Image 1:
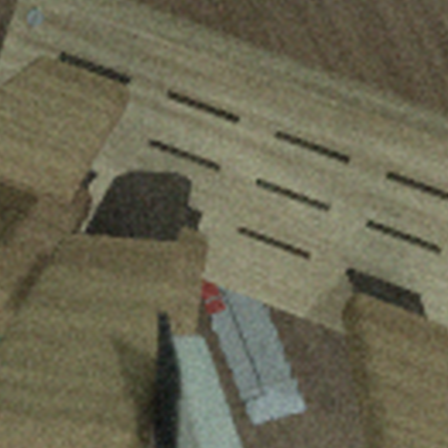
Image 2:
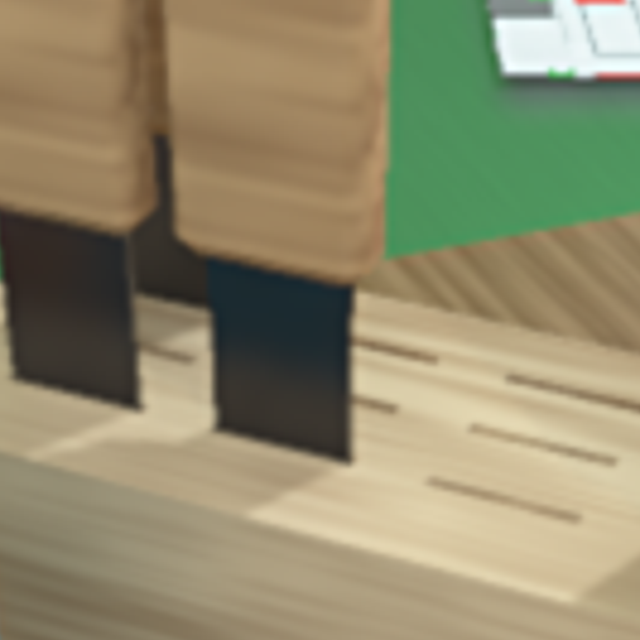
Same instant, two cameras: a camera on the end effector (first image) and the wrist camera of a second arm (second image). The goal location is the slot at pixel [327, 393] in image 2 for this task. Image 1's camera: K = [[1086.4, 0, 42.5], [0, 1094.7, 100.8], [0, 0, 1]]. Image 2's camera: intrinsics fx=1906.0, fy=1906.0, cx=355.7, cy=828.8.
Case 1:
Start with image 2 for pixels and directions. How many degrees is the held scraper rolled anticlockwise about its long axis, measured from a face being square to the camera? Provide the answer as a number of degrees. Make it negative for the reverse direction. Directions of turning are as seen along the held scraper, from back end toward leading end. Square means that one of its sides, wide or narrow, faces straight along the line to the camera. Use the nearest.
-8.4

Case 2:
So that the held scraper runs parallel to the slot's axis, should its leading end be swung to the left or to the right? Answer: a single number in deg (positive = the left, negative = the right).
+0.5

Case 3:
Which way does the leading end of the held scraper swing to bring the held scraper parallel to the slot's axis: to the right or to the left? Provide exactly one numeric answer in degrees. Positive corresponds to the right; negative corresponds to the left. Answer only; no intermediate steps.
-0.5

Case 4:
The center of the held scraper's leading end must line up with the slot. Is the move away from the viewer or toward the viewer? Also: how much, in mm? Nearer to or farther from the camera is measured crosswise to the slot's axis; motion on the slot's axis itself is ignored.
toward, 1 mm

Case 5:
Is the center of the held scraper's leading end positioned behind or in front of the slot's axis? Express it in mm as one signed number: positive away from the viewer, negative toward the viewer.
+1

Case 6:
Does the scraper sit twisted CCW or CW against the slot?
It sits twisted 17.6° CCW.

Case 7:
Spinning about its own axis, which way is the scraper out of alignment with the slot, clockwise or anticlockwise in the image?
It's out anticlockwise.

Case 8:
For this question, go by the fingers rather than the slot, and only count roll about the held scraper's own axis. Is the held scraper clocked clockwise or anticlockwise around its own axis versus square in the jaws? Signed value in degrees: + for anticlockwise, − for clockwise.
-0.5
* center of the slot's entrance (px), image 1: (184, 155)
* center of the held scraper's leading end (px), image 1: (156, 172)
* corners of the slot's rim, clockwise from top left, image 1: (150, 138), (221, 164), (218, 172), (147, 145)
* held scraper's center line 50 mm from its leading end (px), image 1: (128, 242)
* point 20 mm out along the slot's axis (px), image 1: (178, 176)
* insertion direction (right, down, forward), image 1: [0.20, -0.20, 0.96]
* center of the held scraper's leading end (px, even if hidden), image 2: (285, 243)
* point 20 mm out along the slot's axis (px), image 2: (328, 237)
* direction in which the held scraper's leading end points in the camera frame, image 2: [0.00, 0.73, 0.68]
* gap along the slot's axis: 19 mm
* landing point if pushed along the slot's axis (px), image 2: (287, 389)
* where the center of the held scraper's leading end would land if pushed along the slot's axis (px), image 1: (164, 152)
